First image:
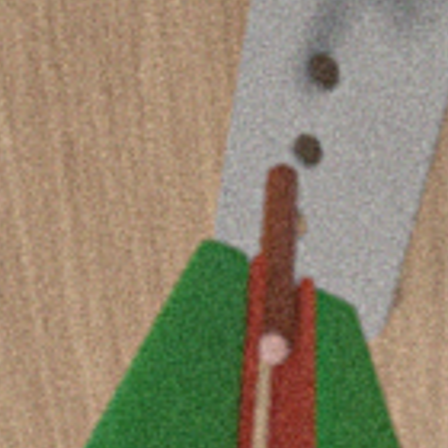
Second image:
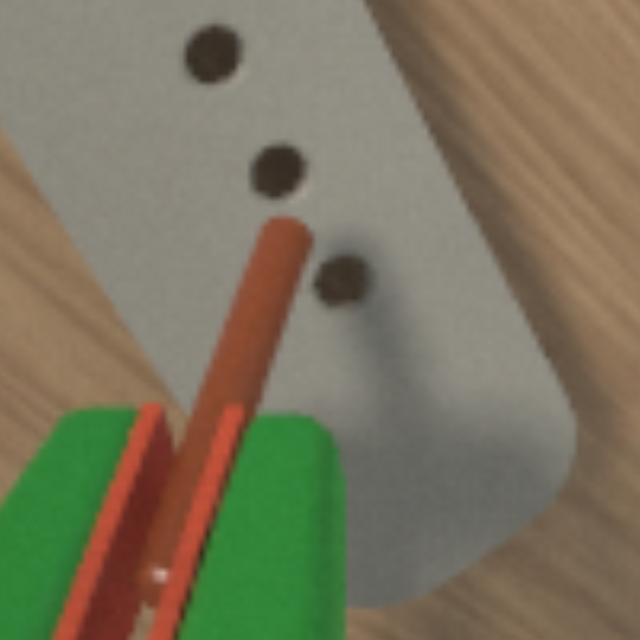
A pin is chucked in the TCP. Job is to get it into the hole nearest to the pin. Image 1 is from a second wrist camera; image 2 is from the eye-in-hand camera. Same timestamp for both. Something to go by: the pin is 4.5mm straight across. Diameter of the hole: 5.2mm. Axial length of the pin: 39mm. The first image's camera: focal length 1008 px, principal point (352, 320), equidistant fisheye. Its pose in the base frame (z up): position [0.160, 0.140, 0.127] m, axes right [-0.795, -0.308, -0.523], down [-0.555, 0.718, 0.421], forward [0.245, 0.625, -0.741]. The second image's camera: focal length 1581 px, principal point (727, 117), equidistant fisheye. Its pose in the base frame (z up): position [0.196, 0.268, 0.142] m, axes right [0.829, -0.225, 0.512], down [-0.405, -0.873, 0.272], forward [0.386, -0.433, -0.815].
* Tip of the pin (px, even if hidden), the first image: (282, 176)
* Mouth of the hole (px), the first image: (305, 150)
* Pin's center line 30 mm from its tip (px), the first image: (274, 300)
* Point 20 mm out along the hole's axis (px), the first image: (219, 196)
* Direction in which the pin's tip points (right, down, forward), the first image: [-0.03, -0.57, 0.82]
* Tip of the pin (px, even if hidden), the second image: (287, 233)
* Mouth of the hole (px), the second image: (281, 175)
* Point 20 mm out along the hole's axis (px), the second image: (350, 254)
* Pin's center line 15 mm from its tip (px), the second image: (244, 354)
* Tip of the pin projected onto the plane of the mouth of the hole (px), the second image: (257, 196)
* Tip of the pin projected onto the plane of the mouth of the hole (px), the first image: (322, 154)
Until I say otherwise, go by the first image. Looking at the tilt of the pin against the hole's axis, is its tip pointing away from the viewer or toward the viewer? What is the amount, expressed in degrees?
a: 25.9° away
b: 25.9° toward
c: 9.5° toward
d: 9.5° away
a
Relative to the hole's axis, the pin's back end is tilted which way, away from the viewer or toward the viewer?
Toward
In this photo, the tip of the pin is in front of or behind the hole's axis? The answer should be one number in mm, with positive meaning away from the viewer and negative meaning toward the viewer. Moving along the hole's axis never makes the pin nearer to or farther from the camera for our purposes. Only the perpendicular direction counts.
-2.2
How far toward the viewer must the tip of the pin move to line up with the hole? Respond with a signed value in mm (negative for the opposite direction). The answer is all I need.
-2.2
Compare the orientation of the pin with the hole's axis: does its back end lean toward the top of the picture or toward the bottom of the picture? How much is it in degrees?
Down, 22.3°
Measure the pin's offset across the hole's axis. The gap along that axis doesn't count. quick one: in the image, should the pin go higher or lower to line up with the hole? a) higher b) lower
a
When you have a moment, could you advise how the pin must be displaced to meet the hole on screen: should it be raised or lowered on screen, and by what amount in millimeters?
Raised, 1.7 mm
